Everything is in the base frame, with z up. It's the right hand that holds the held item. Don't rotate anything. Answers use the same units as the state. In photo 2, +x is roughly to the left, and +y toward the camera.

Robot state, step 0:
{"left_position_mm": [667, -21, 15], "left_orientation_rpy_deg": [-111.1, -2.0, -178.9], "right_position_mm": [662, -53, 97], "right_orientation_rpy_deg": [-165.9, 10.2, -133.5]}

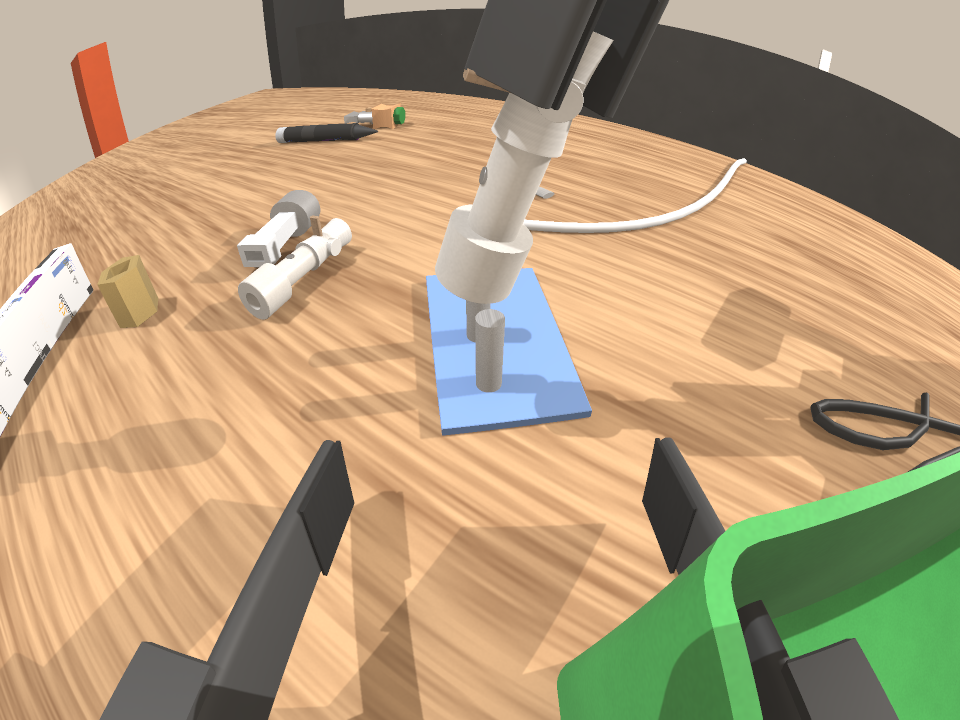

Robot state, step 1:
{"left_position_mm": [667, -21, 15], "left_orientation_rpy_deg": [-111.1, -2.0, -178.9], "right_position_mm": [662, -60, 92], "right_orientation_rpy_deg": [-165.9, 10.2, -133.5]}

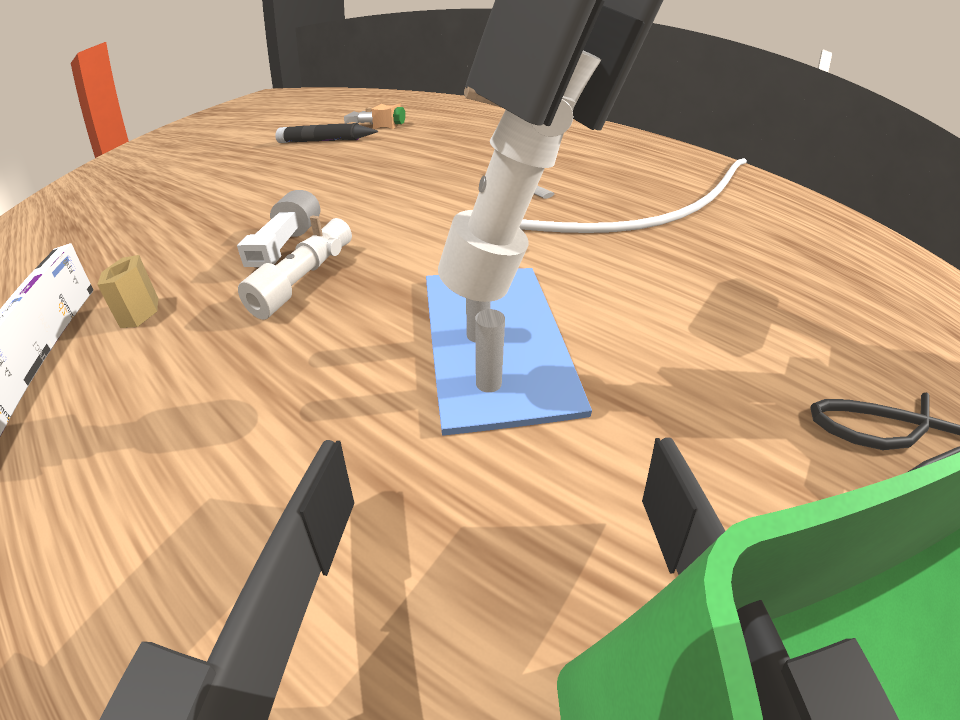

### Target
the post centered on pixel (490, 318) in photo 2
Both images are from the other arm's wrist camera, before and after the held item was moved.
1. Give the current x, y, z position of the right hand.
[662, -60, 92]
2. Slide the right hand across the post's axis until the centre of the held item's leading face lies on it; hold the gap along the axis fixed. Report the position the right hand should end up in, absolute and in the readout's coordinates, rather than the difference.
[657, -61, 92]
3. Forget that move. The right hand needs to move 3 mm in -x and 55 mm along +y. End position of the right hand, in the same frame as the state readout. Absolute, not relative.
[659, -5, 92]
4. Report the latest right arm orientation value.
[-165.9, 10.2, -133.5]
